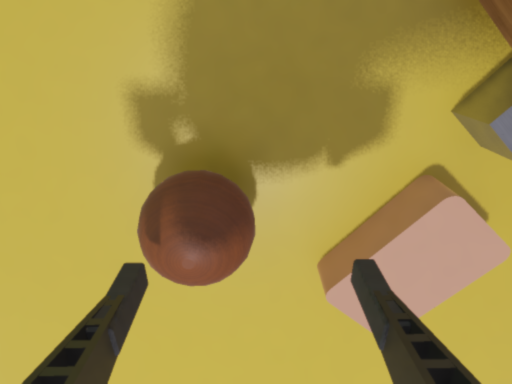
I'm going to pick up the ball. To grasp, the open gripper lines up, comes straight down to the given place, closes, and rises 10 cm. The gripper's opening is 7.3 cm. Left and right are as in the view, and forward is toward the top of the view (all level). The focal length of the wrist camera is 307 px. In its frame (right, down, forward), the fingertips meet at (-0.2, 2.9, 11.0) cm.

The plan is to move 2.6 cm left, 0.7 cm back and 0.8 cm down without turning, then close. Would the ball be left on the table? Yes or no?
Yes
